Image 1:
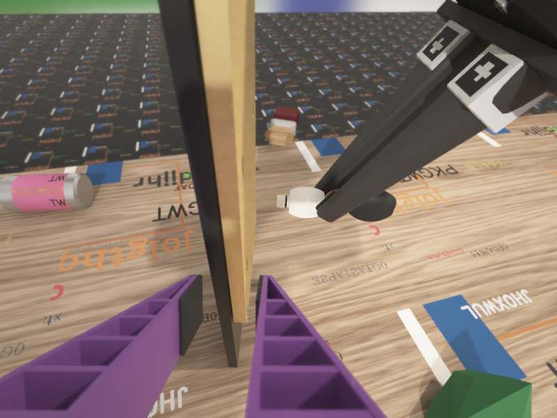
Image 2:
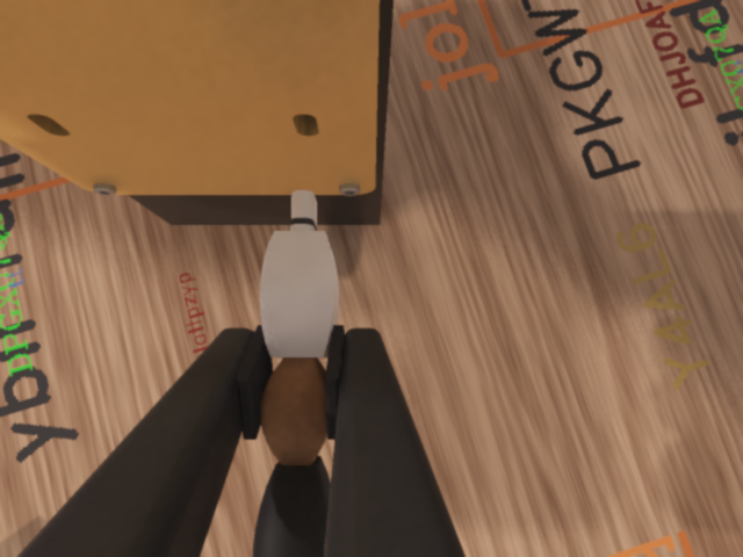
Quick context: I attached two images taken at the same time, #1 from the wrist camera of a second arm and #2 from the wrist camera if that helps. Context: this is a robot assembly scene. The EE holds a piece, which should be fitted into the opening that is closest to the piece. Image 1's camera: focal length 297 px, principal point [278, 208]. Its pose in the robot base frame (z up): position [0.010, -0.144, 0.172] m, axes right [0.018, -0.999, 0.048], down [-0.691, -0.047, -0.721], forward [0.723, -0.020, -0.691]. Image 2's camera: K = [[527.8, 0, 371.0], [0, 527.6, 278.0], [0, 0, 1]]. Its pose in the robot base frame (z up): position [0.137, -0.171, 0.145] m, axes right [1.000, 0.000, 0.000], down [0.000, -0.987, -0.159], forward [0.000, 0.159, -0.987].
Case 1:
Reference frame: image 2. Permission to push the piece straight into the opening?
Yes. It's lined up and straight, so push it straight in.
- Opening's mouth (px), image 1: [254, 200]
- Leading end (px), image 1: [276, 201]
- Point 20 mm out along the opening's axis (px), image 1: [292, 201]
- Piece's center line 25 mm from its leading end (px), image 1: [323, 203]
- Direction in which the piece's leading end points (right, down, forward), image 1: [-1.00, -0.05, -0.02]
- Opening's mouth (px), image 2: [306, 125]
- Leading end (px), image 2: [304, 197]
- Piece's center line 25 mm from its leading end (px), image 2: [301, 359]
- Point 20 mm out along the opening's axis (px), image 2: [303, 247]
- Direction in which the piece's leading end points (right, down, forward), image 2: [0.00, -0.99, 0.16]
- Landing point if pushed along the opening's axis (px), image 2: [306, 125]
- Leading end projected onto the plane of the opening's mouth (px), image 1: [254, 200]
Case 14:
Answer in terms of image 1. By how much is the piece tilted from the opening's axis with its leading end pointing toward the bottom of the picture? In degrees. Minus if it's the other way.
0
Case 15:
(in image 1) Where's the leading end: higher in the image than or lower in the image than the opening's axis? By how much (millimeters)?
0 mm
